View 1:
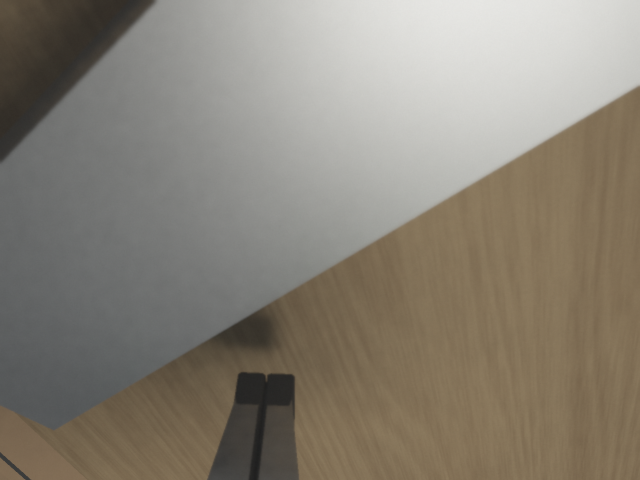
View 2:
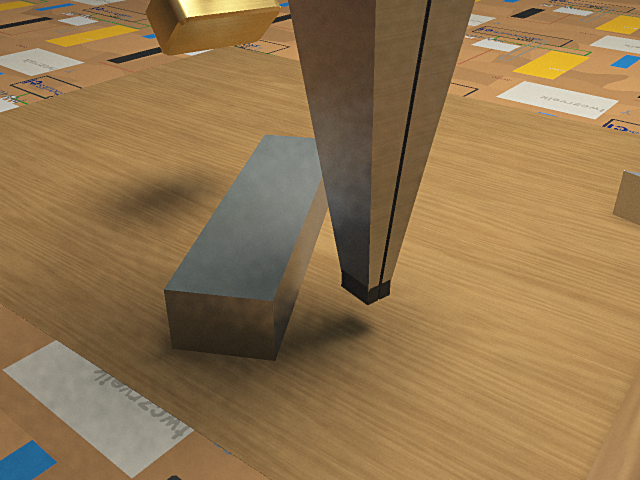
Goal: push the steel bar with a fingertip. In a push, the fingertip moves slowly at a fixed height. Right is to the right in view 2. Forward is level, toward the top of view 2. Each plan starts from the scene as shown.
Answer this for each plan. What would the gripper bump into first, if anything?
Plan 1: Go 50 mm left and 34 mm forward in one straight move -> The steel bar
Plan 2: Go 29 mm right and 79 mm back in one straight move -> Nothing
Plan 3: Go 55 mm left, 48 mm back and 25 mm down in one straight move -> The steel bar
